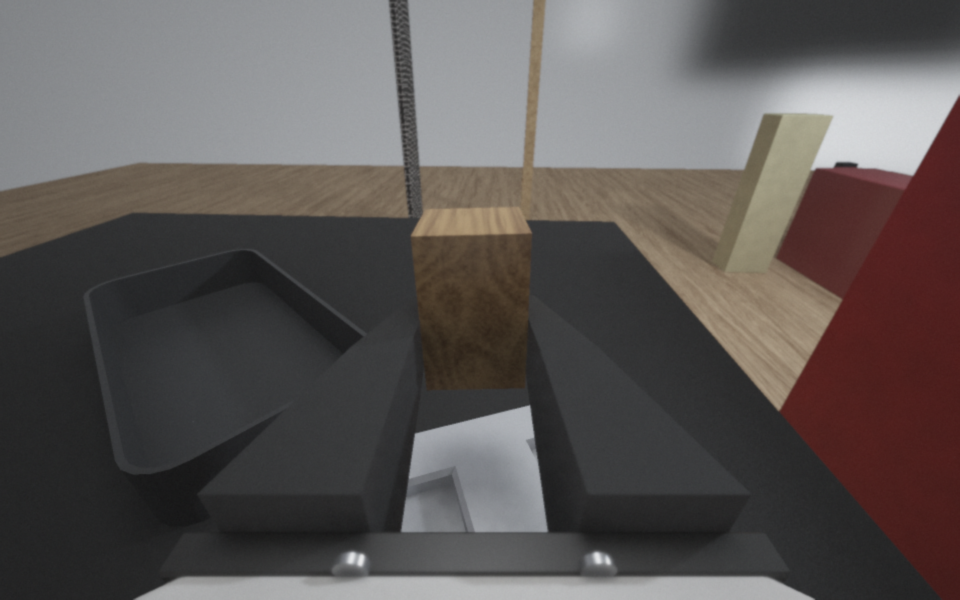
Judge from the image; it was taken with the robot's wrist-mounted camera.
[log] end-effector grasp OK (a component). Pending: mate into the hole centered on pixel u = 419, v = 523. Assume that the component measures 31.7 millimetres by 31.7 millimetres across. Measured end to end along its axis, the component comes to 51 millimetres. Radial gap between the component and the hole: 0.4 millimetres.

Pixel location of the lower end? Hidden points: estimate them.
[475, 360]

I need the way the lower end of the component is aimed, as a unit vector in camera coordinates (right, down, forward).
[0.02, 0.90, 0.43]

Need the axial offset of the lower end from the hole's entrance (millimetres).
50.8 mm

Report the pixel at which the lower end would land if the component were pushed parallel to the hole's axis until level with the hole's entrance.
[475, 452]

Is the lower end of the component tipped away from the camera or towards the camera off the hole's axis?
towards

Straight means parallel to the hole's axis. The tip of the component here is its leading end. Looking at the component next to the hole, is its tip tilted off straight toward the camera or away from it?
Its tip is tilted off toward the camera.

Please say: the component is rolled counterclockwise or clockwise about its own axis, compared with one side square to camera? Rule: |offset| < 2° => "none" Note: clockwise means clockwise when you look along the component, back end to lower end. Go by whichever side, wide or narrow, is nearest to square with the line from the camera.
none

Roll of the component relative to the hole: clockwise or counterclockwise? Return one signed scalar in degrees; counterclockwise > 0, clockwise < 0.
-17.3

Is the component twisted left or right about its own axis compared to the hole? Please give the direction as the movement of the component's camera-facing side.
left

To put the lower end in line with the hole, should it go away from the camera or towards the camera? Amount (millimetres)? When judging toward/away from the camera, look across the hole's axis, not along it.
towards, 26.7 mm

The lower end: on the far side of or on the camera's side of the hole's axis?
far side

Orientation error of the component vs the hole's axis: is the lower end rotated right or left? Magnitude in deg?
right, 1.0°

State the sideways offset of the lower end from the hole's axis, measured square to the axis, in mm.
35.5 mm
